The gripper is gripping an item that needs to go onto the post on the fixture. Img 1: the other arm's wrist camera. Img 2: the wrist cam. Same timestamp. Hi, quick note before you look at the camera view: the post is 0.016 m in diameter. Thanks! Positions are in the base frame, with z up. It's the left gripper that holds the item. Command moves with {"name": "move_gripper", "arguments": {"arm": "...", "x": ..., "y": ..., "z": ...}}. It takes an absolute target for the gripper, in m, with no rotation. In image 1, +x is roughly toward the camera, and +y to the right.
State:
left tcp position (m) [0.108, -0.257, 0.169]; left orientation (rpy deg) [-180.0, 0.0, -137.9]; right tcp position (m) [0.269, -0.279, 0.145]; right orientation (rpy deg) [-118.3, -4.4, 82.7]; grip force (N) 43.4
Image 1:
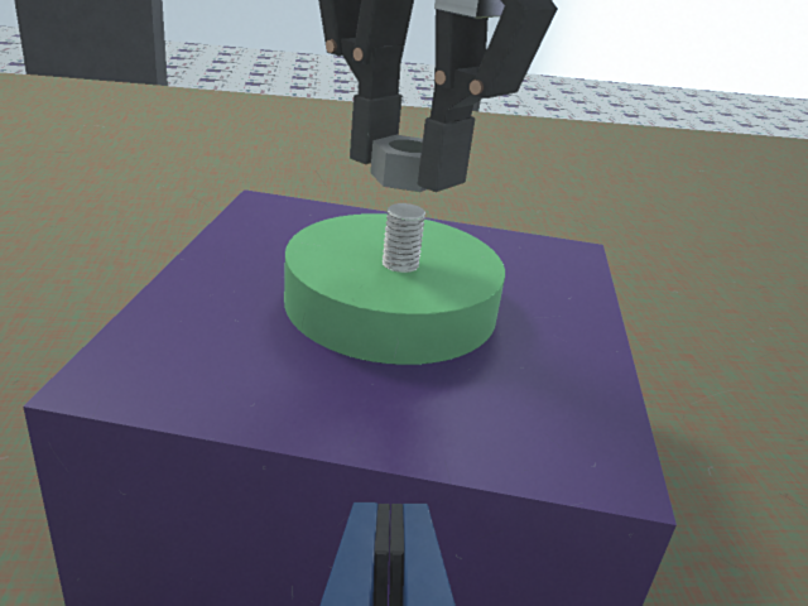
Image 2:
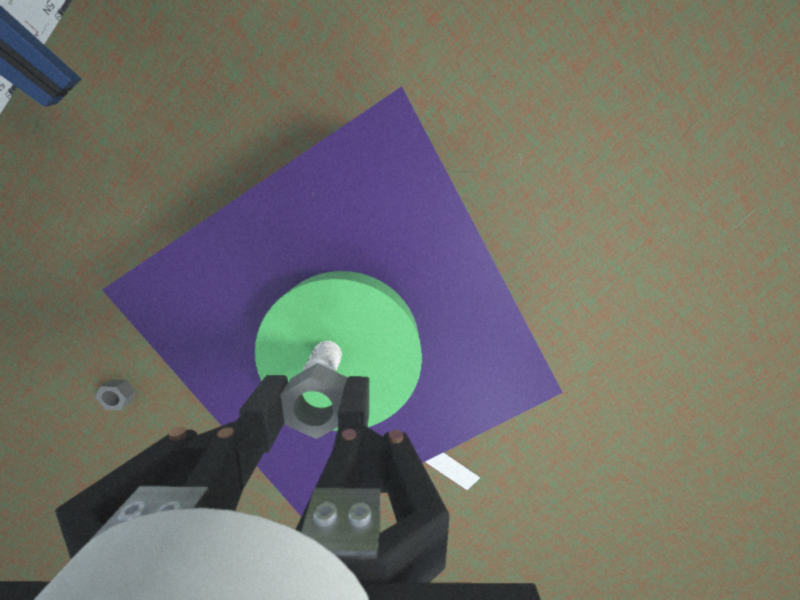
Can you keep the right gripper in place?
{"name": "move_gripper", "arguments": {"arm": "right", "x": 0.269, "y": -0.279, "z": 0.145}}
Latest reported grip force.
43.4 N
